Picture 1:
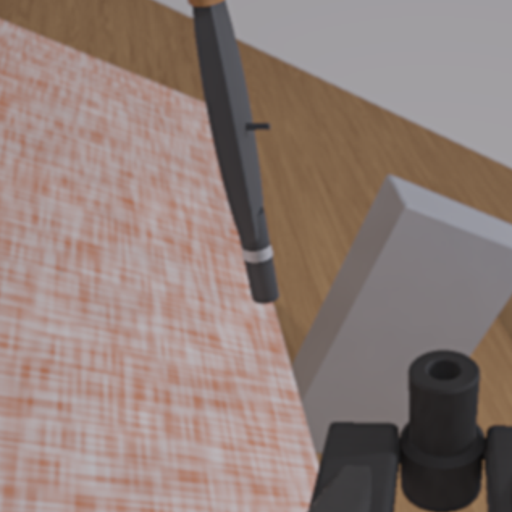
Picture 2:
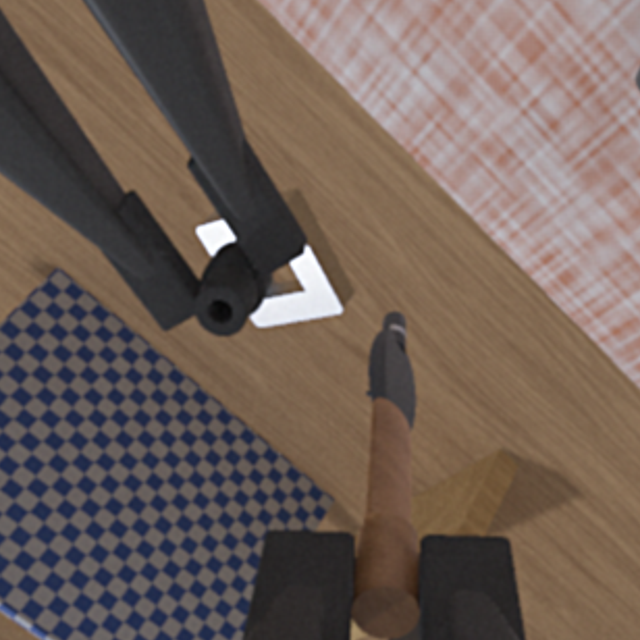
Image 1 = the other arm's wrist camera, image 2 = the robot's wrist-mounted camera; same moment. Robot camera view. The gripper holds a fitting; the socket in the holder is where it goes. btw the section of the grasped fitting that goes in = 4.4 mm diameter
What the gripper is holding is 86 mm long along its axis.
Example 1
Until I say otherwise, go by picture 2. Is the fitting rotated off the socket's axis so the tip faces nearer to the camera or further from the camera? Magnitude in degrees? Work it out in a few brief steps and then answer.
If it were straight, the fitting would be seen about 22° from end-on
It's seen about 21° from end-on
Its back end leans 22 - 21 = 1° nearer to the camera, so its tip points further from the camera
Answer: 1° further

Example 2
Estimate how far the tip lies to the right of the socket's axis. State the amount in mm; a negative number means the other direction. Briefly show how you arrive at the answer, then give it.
Tip at (394, 321), socket at (220, 312)
Gap along the axis ≈ 0.7 mm
Pushed straight in, it lands at (394, 320)
Its miss has a component of 168.9 px to the right
Scale that way ≈ 5.35 px/mm
Offset = 168.9 / 5.35 = 31.6 mm
Answer: 31.6

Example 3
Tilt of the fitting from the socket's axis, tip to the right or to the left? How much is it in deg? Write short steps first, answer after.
Tip at (394, 321)
50 mm back along its center line: (390, 452)
If it were straight, that would be at (380, 453)
The difference has a component of 9.0 px to the right
At about 6.9 px/mm, that's 9.0 / 6.9 = 1.3 mm
Its back end leans asin(1.3 / 50) = 1° that way, so its tip points to the left
Answer: 1° left
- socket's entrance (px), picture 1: (444, 369)
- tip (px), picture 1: (265, 297)
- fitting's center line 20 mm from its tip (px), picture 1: (241, 170)
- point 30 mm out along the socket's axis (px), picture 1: (450, 152)
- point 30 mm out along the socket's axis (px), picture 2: (185, 379)
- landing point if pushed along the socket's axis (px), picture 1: (266, 301)

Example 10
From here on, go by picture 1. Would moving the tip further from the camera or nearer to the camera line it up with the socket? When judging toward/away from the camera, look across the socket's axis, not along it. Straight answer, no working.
nearer

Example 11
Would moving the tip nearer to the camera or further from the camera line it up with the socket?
nearer

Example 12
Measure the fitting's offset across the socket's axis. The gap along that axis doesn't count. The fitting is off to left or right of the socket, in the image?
Left

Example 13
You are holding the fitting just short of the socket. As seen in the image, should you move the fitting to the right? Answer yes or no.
Yes

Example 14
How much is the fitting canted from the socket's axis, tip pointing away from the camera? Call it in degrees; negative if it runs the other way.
-1
